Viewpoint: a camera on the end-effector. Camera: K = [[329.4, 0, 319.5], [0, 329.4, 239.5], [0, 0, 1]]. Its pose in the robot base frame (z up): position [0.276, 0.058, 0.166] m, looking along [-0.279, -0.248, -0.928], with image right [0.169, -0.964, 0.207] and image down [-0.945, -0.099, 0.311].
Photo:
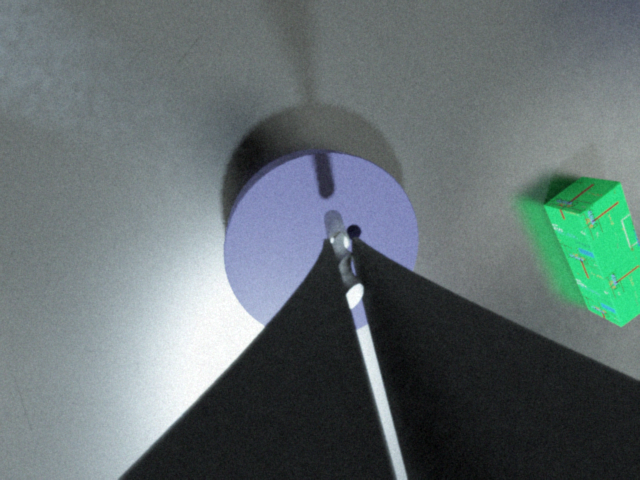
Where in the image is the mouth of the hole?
(353, 232)
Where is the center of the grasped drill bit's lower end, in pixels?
(332, 217)
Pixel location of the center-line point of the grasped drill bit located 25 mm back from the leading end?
(337, 237)
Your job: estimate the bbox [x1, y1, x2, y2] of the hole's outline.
[345, 224, 361, 240]
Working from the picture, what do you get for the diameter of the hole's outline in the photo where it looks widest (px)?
16
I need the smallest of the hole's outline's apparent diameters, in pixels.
15
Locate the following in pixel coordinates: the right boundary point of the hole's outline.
(361, 231)
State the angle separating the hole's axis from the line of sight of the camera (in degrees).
25
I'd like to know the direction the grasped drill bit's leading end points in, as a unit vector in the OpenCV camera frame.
[-0.04, -0.35, 0.94]
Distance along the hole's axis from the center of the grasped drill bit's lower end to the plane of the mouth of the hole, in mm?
10.0 mm
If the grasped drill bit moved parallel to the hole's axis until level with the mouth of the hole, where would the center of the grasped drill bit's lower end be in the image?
(327, 212)
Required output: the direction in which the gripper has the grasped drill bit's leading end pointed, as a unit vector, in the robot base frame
[0.06, -0.16, -0.99]
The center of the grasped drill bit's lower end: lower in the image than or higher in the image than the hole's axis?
higher
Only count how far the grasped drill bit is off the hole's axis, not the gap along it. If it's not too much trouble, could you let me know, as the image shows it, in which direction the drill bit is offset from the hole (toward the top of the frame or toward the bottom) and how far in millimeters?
Toward the top of the frame, 10.4 mm
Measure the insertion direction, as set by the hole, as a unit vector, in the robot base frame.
[0.00, 0.00, -1.00]
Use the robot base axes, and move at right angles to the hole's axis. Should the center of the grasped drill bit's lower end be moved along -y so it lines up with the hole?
yes
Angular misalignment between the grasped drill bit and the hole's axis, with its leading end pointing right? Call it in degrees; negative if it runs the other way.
10
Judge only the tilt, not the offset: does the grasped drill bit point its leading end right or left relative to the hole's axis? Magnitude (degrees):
10° right
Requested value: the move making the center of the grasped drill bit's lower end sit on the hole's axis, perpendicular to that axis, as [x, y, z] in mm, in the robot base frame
[-8.0, -14.6, 0.0]
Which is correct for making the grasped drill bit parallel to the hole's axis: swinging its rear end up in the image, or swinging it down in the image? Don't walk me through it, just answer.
up
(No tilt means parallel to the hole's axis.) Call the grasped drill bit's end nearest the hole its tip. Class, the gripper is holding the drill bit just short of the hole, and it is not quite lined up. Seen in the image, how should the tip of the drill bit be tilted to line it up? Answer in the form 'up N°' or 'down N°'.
down 2°
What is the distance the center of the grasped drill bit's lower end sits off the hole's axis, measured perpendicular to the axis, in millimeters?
16.6
